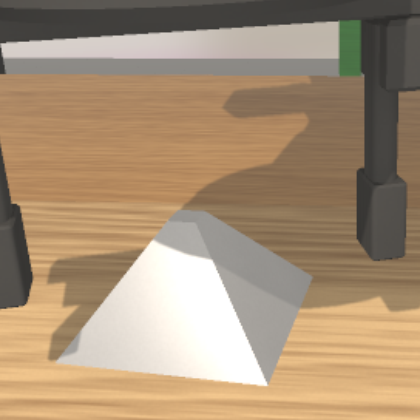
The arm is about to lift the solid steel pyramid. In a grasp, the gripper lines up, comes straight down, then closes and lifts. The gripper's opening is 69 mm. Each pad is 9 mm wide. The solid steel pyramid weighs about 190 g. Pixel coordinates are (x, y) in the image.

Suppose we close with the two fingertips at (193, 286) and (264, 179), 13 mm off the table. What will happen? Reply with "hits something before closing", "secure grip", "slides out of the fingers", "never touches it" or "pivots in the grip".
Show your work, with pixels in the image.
Way in: a finger hits the solid steel pyramid at (212, 261).
Answer: hits something before closing
